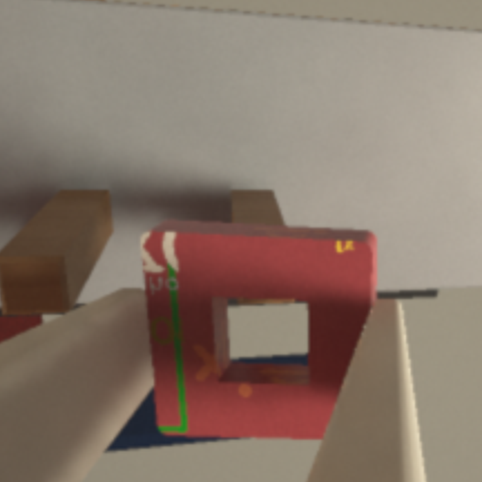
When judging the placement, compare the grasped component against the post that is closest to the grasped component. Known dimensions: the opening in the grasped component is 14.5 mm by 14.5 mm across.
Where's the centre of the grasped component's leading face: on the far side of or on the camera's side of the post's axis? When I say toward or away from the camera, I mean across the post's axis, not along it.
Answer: Far side
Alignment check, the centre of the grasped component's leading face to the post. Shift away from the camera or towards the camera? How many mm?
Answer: Towards, 4.1 mm
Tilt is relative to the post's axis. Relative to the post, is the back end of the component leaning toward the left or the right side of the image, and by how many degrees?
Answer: Toward the left side, 16.3 degrees
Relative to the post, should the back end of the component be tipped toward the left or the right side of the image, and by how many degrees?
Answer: Toward the right side, 16.3 degrees
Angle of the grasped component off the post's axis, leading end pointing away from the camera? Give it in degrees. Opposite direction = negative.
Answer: 1.3
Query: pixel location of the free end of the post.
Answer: (266, 278)
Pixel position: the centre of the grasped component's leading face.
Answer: (272, 324)
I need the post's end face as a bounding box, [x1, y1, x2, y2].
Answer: [241, 255, 290, 301]
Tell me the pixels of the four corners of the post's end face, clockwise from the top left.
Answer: (241, 257), (289, 255), (290, 299), (242, 301)
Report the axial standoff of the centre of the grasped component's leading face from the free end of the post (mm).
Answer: 12.8 mm
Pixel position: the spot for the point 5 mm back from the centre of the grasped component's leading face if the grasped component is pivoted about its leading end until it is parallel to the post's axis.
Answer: (274, 335)
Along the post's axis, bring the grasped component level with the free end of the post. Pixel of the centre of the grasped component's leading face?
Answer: (268, 300)
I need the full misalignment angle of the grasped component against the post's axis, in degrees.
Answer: 16.3 degrees
